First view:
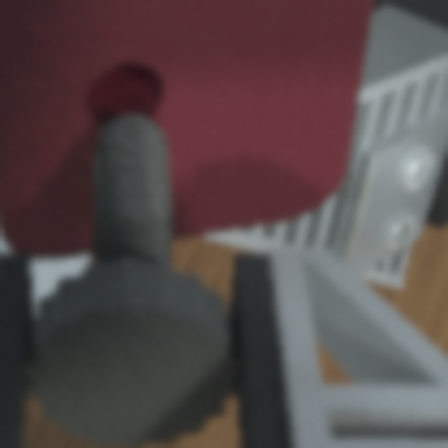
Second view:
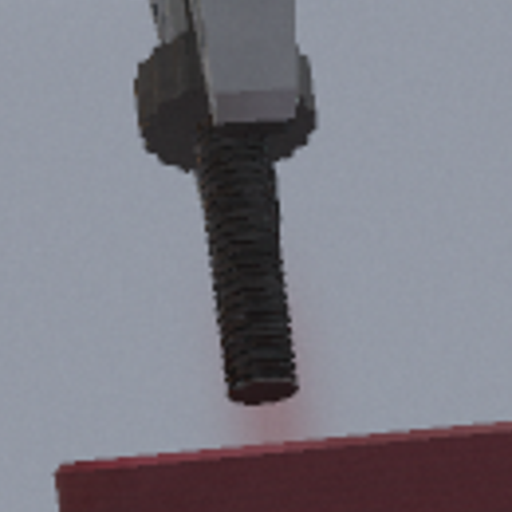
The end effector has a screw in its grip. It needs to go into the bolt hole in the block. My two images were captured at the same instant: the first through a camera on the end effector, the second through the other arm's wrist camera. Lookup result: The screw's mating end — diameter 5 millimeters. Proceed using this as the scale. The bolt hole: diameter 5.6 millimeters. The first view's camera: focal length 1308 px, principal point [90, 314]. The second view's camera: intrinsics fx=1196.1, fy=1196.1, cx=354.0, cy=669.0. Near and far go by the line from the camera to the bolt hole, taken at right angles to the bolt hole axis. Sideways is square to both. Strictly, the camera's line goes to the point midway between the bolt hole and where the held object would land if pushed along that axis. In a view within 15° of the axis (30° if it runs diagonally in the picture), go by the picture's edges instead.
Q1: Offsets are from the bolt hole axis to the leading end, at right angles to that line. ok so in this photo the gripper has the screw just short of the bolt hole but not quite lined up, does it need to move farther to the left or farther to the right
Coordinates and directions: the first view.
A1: farther to the right

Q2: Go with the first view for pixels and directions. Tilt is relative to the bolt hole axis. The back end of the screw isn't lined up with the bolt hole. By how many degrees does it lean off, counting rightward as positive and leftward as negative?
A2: -14°

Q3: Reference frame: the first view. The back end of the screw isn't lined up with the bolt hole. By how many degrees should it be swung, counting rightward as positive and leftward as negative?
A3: +14°

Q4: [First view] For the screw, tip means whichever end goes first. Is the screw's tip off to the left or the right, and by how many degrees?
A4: The right, 14°

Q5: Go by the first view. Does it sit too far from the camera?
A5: Yes.

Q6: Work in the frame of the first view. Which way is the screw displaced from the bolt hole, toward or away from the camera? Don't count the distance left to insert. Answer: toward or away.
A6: away
